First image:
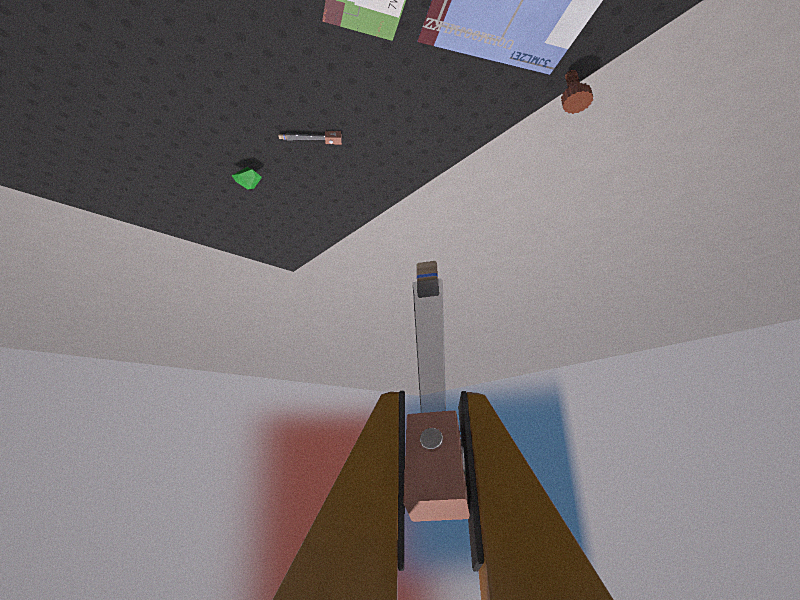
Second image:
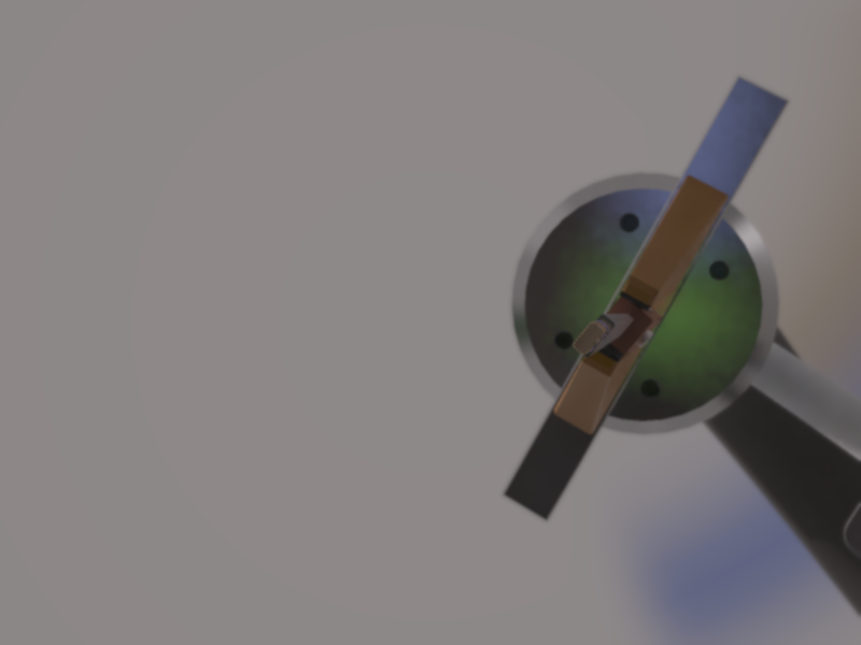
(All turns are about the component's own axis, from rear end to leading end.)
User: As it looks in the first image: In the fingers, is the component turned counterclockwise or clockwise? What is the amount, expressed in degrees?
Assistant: counterclockwise, 10 degrees
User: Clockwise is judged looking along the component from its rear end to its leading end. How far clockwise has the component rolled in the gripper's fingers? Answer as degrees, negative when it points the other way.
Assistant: -10
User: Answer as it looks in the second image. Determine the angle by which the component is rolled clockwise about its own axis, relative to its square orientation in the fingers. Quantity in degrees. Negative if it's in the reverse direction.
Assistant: 10
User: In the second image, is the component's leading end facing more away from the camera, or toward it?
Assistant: toward
